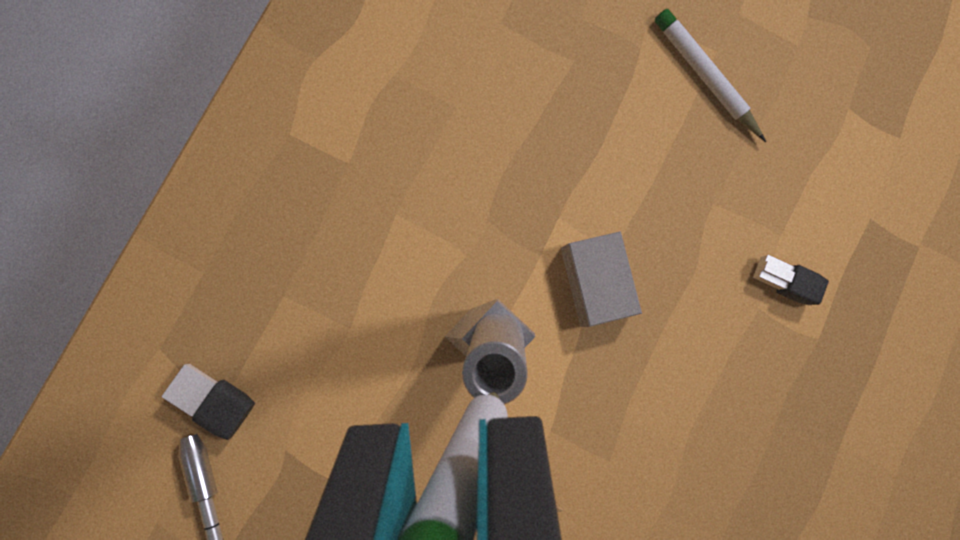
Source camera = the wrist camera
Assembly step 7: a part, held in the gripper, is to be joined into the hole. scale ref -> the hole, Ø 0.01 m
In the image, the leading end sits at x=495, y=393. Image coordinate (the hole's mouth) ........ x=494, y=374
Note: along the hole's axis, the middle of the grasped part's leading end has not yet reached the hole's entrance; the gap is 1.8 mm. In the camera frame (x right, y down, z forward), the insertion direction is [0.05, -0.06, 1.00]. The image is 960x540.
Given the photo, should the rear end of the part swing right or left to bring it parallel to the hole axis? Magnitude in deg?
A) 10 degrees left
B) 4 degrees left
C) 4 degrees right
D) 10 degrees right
C
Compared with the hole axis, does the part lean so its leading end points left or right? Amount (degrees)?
right, 4 degrees
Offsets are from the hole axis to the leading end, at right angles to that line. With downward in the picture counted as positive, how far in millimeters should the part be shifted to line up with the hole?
-4.2 mm
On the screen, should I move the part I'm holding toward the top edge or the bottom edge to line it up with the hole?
top
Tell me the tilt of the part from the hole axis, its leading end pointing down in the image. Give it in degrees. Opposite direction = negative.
0
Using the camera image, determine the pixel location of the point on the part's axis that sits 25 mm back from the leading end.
x=482, y=424
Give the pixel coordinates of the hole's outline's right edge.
x=515, y=374
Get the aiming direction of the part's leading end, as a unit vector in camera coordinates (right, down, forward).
[0.13, -0.06, 0.99]
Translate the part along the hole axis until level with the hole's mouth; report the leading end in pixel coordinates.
x=495, y=391
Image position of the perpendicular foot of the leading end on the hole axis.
x=494, y=375
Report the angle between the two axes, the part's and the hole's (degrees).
4 degrees
